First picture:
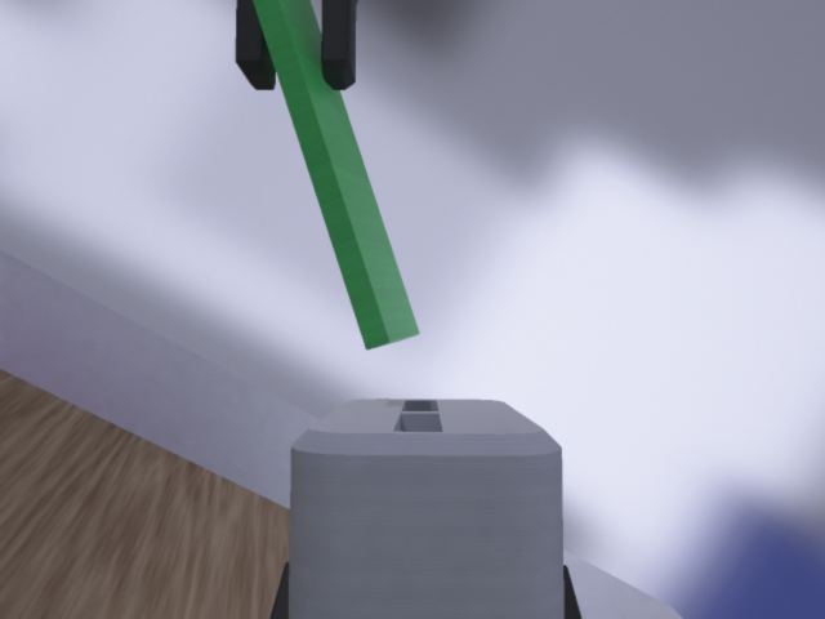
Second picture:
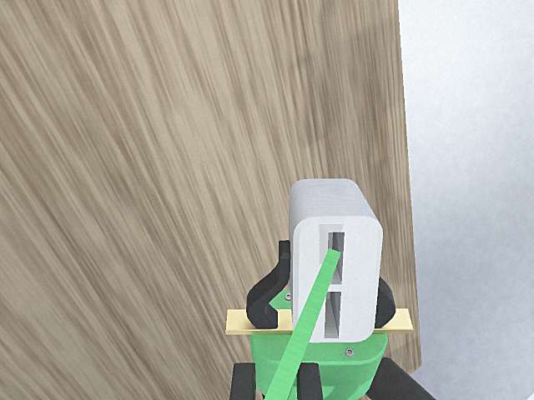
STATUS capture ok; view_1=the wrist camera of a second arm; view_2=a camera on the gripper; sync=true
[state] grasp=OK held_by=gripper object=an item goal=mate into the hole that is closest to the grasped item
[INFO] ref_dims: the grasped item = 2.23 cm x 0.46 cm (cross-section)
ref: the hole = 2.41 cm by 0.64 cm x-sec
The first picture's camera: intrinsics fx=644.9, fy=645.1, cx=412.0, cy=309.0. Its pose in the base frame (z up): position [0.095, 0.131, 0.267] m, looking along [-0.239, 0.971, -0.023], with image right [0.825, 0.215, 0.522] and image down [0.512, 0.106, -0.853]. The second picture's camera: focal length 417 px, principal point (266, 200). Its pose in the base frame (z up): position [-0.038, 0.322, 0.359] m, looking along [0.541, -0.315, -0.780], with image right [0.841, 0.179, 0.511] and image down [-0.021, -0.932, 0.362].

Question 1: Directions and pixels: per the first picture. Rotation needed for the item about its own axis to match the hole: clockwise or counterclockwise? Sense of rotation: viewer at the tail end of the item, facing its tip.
Counterclockwise
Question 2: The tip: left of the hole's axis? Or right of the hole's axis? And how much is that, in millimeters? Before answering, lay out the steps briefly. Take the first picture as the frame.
Tip at (395, 341), hole at (420, 405)
Gap along the axis ≈ 12.0 mm
Pushed straight in, it lands at (395, 405)
Its miss has a component of 25.5 px left
Scale that way ≈ 5.28 px/mm
Offset = 25.5 / 5.28 = 4.8 mm
So: Left, 4.8 mm
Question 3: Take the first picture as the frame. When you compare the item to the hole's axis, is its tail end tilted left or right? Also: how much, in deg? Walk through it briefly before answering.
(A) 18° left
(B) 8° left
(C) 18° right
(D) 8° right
Tip at (395, 341)
50 mm back along its center line: (315, 97)
If it were straight, that would be at (396, 85)
The difference has a component of 80.8 px left
At about 5.13 px/mm, that's 80.8 / 5.13 = 15.8 mm
Its tail end leans asin(15.8 / 50) = 18° that way, so its tip points right
So: A
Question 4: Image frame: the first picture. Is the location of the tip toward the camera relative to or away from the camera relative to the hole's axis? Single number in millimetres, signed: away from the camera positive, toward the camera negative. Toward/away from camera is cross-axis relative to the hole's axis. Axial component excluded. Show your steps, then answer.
The first picture: tip at (395, 341), hole at (420, 405)
The second picture: tip at (326, 274), hole at (335, 259)
Let g be the gap along the axis, d the offset away from the first picture's camera, and s the offset to the right in the first picture
s ≈ -4.8 mm
In the first picture it looks 11.9 mm out along the axis: 1.0 g + 0.08 d = 11.9
In the second picture it looks 4.7 mm out along the axis: 0.5 g - 0.84 d + 0.22 s = 4.7
Solving: g = 11.9 mm, d = 0.2 mm
So: 0.2
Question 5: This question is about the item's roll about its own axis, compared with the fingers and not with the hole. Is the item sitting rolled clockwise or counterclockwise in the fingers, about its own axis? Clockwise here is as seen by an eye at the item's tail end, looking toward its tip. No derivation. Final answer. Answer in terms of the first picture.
Clockwise
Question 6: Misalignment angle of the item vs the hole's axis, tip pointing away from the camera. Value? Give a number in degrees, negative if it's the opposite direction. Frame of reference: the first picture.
0
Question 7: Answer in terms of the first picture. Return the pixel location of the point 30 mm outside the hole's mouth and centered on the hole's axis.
(421, 247)
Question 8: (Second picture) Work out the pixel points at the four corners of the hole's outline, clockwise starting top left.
(328, 232), (344, 232), (341, 284), (326, 284)
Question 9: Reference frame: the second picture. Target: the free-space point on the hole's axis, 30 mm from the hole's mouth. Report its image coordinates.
(347, 302)
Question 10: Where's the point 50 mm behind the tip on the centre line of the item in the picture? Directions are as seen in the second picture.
(290, 367)
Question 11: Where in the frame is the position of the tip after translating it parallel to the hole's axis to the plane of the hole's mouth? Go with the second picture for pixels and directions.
(323, 258)
